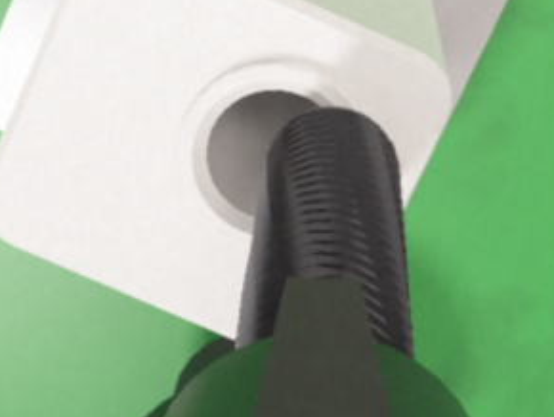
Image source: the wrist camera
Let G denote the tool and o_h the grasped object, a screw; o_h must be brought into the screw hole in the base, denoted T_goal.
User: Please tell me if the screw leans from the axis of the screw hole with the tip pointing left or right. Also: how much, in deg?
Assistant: 0.0°
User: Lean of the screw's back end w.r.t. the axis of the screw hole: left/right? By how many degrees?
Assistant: 0.0°
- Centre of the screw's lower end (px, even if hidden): (332, 167)
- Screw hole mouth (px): (274, 160)
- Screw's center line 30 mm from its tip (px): (328, 249)
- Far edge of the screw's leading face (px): (325, 225)
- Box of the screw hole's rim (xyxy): [204, 93, 343, 225]
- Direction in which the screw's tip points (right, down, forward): [0.03, -0.21, 0.98]
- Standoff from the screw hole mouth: 2 mm
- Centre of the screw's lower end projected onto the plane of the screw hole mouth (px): (332, 163)
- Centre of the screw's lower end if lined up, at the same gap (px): (273, 164)
